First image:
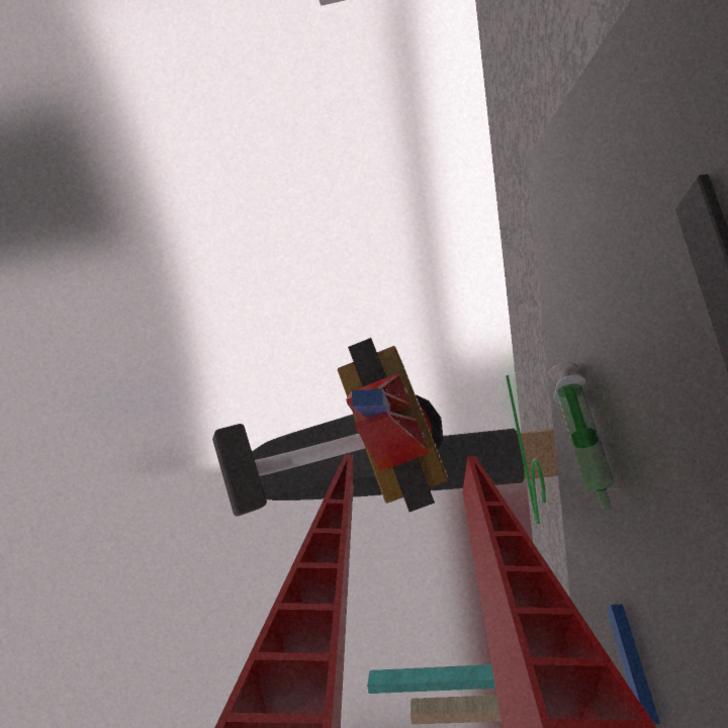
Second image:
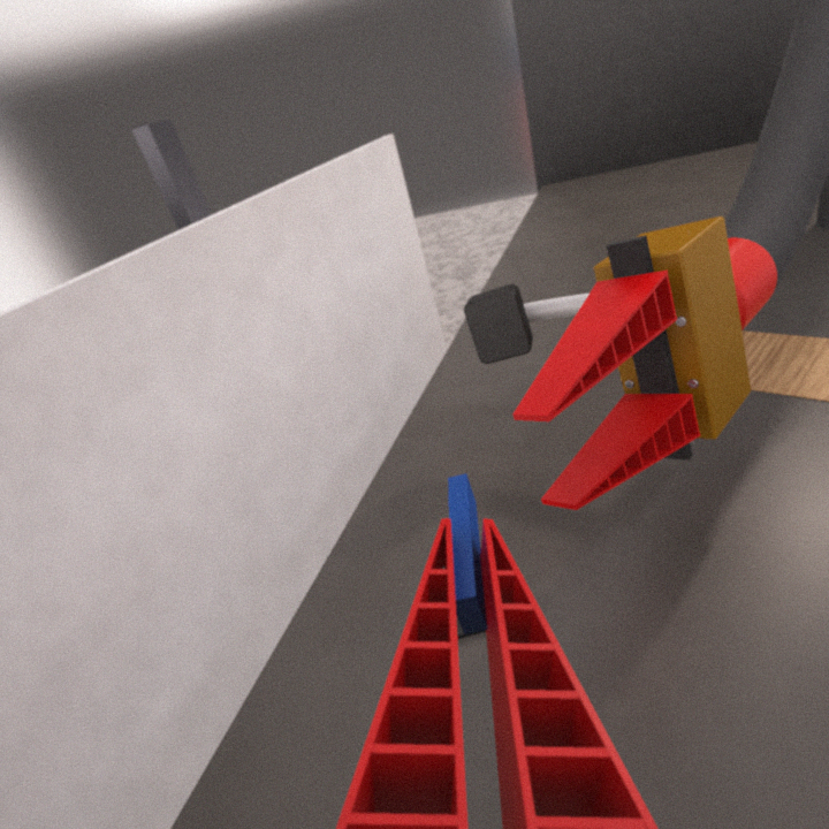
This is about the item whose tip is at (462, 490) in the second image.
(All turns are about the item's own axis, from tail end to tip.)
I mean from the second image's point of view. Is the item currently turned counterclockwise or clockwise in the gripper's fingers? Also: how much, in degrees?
Counterclockwise, 18 degrees
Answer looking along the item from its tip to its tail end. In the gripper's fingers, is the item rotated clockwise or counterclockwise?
Clockwise
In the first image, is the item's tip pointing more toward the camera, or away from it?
Toward
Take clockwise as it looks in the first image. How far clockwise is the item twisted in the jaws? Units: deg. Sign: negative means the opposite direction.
18
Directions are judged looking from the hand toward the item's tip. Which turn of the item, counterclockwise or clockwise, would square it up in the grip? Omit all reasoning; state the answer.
Clockwise
